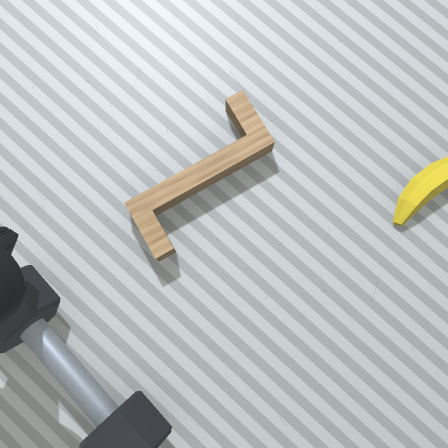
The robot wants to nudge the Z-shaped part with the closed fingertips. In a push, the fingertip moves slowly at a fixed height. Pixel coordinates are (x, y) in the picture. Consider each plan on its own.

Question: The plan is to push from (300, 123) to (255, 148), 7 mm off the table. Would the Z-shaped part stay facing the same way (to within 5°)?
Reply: Yes

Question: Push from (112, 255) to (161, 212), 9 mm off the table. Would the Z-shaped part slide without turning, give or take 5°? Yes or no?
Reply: Yes

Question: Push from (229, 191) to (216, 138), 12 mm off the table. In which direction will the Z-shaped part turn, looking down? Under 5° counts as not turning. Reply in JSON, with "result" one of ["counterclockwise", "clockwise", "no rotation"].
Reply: {"result": "counterclockwise"}

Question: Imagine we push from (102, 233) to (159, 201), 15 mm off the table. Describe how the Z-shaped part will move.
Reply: It slides along with almost no turn.

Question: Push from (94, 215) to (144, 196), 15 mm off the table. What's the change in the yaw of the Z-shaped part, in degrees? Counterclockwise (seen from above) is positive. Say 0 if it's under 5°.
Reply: 0
